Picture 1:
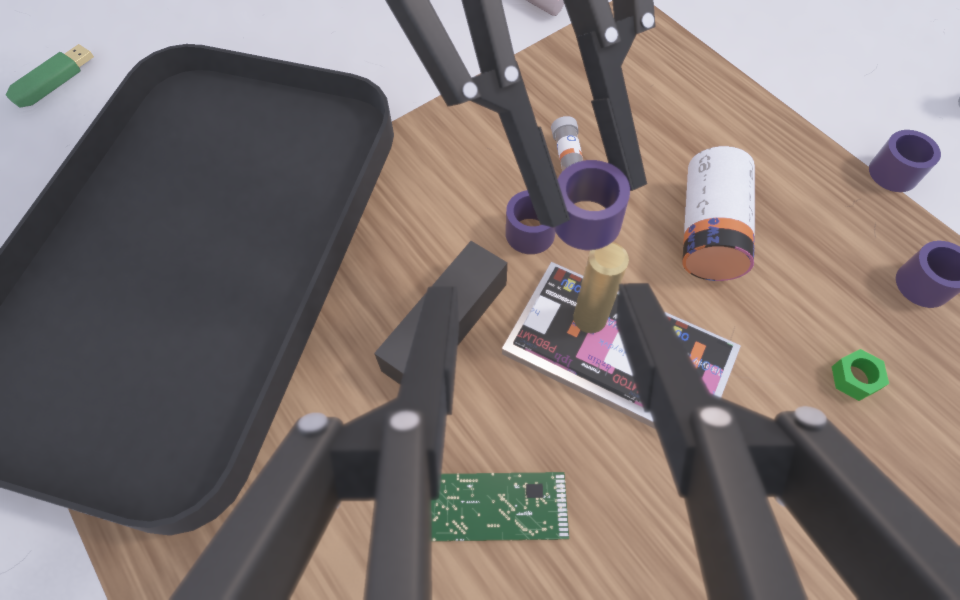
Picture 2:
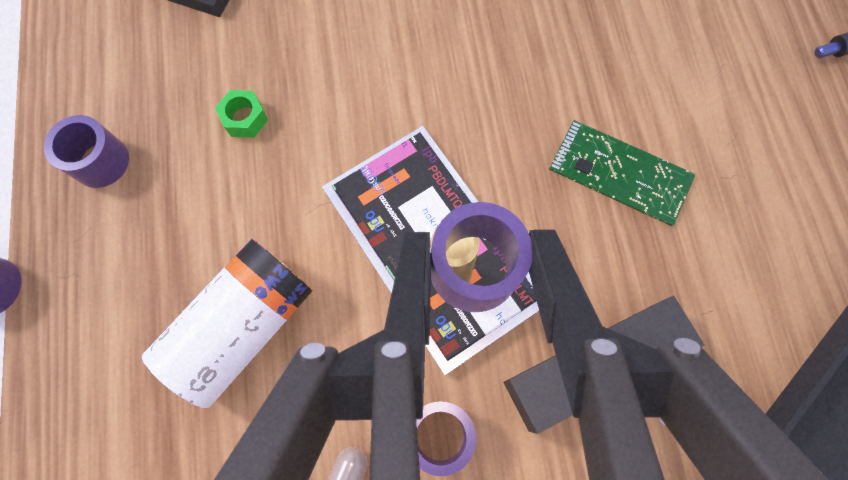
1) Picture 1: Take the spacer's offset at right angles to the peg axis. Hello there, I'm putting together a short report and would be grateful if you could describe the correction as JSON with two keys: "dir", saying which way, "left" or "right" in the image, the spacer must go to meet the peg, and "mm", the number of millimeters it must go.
{"dir": "right", "mm": 11.9}
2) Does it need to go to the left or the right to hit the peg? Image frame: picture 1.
right
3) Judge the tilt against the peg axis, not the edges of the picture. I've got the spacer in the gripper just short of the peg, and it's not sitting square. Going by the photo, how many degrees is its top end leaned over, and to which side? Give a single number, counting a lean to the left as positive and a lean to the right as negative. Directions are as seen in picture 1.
2°
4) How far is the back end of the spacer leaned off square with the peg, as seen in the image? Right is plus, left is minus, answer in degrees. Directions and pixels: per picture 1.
-2°
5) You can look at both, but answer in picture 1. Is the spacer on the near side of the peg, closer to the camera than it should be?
No
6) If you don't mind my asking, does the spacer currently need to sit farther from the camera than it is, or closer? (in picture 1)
closer
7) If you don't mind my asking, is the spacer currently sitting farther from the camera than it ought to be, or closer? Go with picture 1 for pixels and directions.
farther
